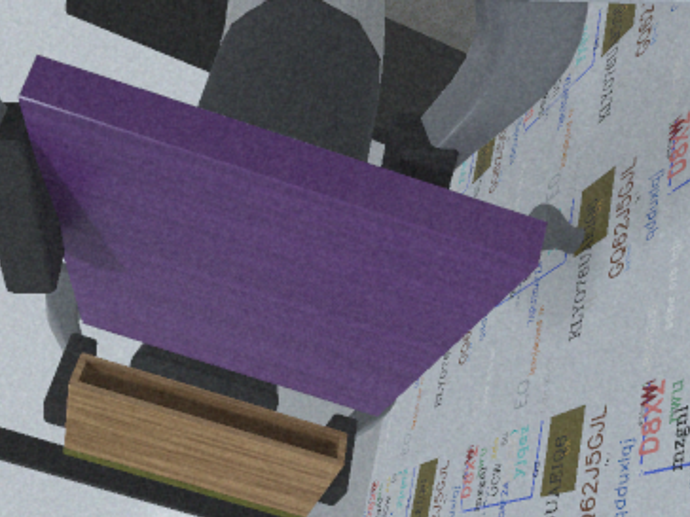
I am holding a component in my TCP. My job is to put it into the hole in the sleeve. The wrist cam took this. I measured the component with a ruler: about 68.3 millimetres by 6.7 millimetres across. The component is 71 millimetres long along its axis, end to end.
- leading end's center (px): [235, 357]
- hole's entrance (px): [213, 409]
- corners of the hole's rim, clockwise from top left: [86, 360], [340, 437], [337, 459], [78, 381]
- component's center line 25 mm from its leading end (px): [247, 311]
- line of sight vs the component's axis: 21.1 degrees
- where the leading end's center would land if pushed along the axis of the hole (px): [210, 423]
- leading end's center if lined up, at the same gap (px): [238, 342]
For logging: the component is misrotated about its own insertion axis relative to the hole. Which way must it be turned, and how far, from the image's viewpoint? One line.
counterclockwise 2.5 degrees
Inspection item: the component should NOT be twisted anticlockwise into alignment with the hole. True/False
False
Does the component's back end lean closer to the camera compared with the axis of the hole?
yes
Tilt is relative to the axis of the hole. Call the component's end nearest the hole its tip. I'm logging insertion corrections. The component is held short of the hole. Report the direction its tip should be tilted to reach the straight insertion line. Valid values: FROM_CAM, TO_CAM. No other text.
TO_CAM
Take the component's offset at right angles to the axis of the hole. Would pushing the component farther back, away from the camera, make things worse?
No
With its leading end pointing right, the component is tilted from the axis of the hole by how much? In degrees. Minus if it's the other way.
2.1
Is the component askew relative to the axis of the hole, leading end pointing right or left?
right
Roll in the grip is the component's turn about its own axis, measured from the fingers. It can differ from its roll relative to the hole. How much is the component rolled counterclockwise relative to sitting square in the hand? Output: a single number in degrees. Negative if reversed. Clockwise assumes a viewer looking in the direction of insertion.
-16.6
